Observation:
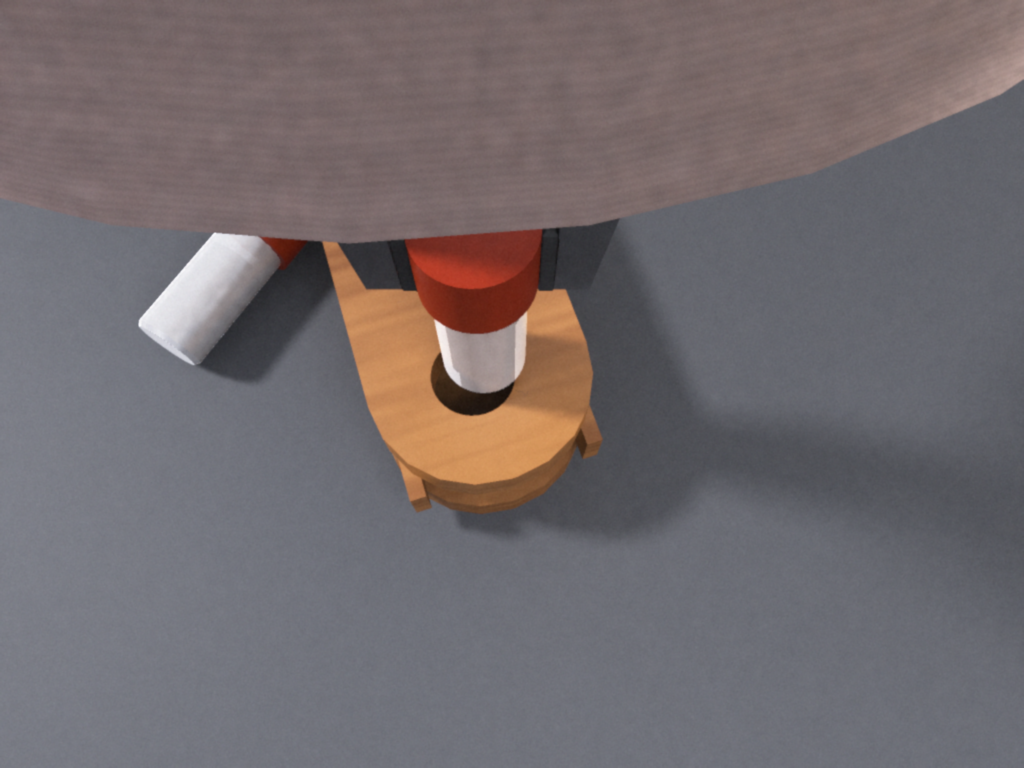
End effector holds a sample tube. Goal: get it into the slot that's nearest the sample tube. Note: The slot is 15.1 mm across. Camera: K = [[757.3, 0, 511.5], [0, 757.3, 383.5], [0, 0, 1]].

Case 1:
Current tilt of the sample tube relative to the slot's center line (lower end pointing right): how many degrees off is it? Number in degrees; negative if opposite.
0
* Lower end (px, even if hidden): (484, 356)
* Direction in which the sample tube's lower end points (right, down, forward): [0.00, 0.35, 0.94]
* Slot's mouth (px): (472, 375)
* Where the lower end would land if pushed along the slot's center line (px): (485, 363)
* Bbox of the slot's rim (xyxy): [430, 337, 515, 415]
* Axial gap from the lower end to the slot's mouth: 3 mm
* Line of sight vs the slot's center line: 21°
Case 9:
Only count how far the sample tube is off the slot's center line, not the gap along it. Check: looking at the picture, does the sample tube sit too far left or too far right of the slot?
Too far right
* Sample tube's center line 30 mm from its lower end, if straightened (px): (476, 272)
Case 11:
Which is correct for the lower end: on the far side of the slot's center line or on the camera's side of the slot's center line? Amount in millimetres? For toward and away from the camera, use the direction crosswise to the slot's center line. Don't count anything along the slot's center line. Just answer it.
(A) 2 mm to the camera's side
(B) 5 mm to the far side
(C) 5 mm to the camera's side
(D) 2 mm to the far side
D
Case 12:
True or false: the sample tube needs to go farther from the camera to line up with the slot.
False
